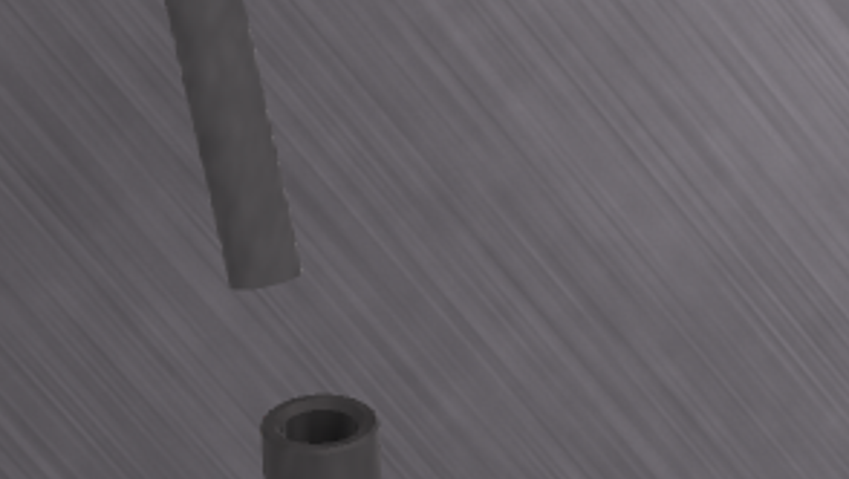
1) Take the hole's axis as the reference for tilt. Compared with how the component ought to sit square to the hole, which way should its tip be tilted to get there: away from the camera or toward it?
Away from the camera
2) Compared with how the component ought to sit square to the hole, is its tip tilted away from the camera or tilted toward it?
Toward it
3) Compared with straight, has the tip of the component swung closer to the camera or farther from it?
closer
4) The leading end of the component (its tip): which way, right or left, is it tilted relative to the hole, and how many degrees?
Right, 9°
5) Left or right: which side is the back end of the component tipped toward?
Left
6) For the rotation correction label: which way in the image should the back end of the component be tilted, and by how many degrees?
Right, 9°
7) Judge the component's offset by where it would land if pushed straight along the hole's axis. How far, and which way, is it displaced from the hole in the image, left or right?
4.5 mm left
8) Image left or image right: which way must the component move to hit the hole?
Image right
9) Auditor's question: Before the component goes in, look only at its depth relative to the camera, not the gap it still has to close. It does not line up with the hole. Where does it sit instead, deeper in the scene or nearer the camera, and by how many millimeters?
Deeper in the scene, 2.8 mm
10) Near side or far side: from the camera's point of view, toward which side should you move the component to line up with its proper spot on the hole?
Near side
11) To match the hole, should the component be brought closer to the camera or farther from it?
Closer
